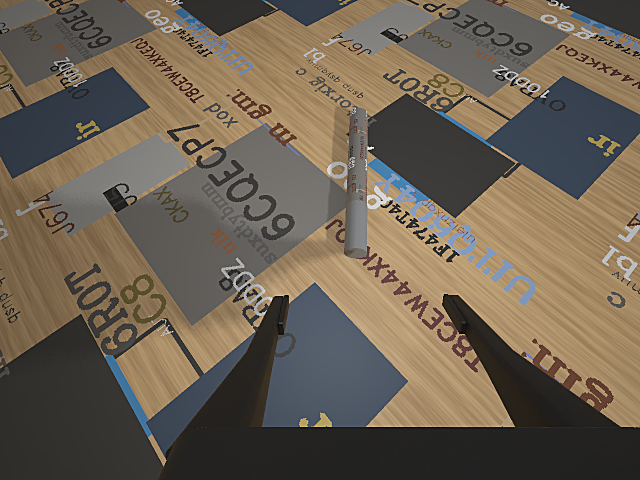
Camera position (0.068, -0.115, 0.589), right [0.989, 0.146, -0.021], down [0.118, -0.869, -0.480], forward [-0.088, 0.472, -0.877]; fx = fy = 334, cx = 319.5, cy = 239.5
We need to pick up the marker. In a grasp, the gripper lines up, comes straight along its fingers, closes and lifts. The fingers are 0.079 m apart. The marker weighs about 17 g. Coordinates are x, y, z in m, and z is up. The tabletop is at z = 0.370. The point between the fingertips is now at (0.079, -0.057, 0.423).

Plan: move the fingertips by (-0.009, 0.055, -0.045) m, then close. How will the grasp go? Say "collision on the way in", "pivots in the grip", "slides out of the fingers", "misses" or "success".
success

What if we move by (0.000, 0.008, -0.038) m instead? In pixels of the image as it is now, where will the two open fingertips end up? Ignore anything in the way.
(297, 307) and (423, 307)

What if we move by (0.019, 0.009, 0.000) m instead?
(327, 289) and (479, 288)

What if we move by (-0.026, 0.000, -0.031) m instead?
(252, 310) and (383, 310)

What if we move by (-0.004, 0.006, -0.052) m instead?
(292, 316) and (412, 316)

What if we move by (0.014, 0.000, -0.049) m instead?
(317, 327) and (440, 327)

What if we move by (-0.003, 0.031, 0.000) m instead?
(294, 247) and (435, 245)

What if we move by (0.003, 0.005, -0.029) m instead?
(300, 308) and (432, 308)

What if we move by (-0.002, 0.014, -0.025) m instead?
(294, 291) and (425, 290)
